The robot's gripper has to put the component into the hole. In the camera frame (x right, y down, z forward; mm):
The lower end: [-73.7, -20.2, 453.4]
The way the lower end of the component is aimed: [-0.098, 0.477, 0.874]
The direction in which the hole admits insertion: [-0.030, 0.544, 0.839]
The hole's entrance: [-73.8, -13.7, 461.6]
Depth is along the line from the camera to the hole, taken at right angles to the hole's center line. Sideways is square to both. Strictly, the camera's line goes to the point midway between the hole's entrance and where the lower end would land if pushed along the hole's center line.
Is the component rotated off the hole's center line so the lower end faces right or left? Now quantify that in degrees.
left, 3°

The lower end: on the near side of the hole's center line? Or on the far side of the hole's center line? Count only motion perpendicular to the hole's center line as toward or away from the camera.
far side

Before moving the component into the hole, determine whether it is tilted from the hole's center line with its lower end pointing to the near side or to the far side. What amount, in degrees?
far side, 5°
